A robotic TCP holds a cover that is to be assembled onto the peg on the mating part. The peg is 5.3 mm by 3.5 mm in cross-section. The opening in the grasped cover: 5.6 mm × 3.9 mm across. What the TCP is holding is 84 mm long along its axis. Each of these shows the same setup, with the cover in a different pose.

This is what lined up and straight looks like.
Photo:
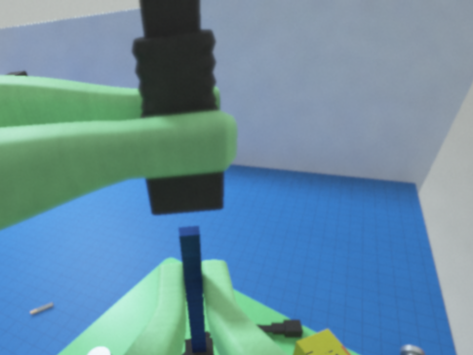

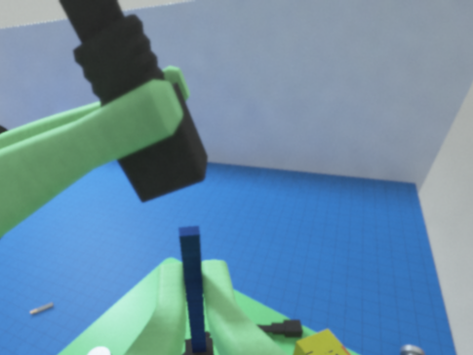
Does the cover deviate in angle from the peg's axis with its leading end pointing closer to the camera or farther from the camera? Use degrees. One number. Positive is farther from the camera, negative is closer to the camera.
-7
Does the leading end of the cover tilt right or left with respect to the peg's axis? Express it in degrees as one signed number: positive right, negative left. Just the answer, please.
+19
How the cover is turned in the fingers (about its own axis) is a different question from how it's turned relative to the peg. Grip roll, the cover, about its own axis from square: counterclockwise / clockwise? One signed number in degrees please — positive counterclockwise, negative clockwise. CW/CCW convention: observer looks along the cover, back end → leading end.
-2
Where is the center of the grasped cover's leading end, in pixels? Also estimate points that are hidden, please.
(176, 179)

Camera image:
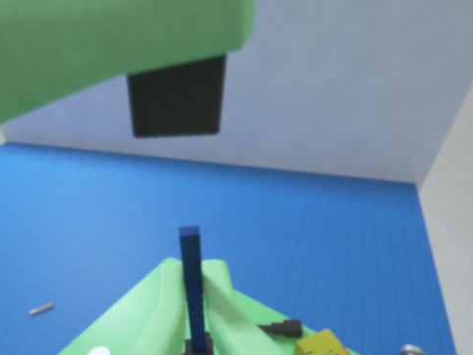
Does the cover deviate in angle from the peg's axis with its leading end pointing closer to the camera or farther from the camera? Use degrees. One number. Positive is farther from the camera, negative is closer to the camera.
+4
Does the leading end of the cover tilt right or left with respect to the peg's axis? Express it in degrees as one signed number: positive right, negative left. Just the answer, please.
-5
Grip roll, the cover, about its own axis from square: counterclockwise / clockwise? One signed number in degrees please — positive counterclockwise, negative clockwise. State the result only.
-2
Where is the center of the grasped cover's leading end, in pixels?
(174, 122)

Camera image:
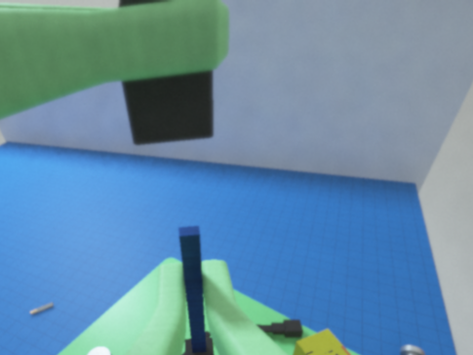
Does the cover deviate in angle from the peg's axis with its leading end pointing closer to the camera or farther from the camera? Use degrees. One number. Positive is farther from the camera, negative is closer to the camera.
0
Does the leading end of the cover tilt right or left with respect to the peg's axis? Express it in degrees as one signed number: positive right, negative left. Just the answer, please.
0
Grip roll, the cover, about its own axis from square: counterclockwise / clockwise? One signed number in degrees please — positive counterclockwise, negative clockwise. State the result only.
-3
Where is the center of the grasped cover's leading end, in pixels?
(173, 129)

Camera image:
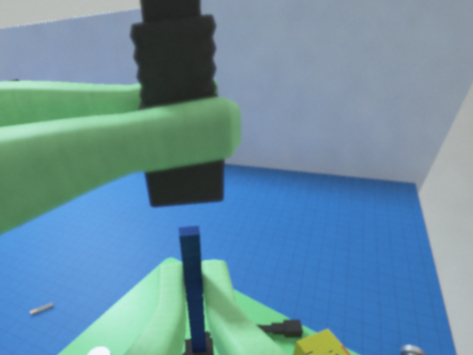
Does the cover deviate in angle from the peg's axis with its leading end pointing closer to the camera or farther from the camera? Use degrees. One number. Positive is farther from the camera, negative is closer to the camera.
0
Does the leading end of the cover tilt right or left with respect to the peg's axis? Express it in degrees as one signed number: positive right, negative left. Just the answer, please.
0
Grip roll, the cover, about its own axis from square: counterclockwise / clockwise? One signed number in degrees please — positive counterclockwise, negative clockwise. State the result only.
-3
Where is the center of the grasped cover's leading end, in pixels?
(185, 188)

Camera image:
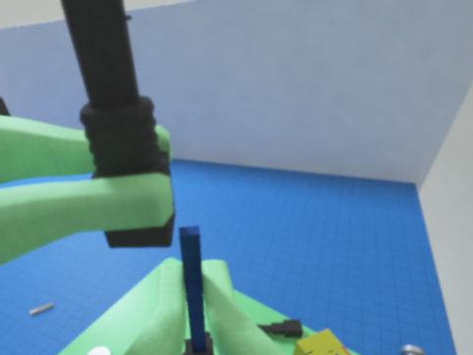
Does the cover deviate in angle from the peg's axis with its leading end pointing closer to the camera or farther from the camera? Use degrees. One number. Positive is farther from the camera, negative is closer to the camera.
+3
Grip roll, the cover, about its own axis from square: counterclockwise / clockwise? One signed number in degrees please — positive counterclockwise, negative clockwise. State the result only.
-5
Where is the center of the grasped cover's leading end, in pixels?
(143, 229)

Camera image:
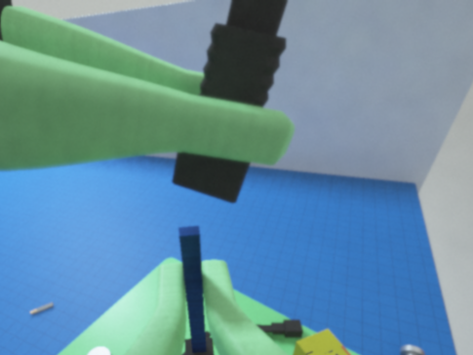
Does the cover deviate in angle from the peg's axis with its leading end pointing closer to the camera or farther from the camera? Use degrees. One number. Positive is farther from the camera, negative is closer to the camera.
-2
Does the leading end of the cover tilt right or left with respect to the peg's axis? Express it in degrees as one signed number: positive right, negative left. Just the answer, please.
-15
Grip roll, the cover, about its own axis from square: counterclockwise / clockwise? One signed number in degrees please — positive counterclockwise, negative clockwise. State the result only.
-21
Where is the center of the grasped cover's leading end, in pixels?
(209, 182)

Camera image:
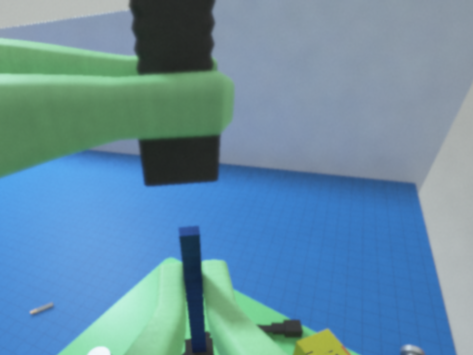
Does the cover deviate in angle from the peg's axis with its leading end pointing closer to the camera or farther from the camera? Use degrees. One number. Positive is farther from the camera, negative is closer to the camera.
0
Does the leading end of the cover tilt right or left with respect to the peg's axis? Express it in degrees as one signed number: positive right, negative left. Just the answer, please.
-3
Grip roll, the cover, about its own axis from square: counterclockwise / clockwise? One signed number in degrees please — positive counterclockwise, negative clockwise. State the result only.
+3
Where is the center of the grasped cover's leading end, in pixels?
(179, 170)
